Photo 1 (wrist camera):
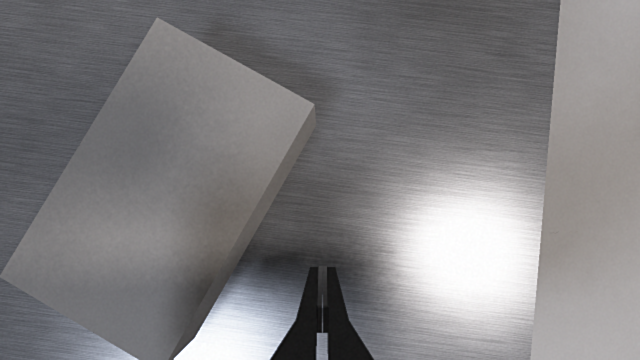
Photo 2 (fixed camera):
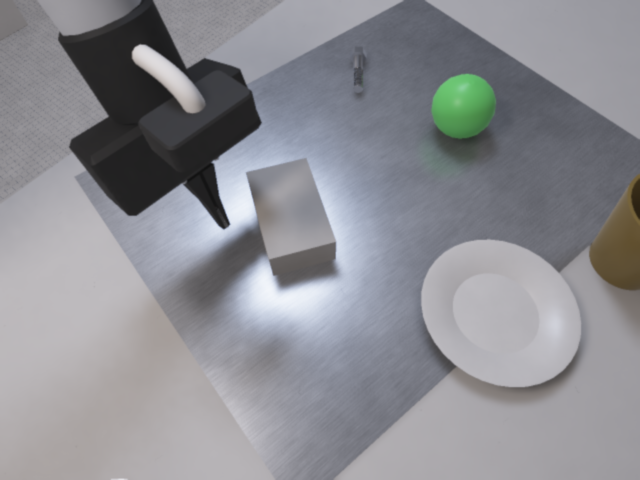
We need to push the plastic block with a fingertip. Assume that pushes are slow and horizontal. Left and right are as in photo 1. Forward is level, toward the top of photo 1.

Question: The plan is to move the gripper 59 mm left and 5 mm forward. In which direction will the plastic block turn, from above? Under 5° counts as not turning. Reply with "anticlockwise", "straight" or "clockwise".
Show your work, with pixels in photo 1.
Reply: The push goes from [322, 277] to [159, 262].
In photo 1, it goes mostly left.
The center of mass is at [177, 191]. Projected to the push's height, it's at [167, 190].
The push's line passes below the center of mass.
Pushing left, below the center of mass, turns it clockwise.
Answer: clockwise
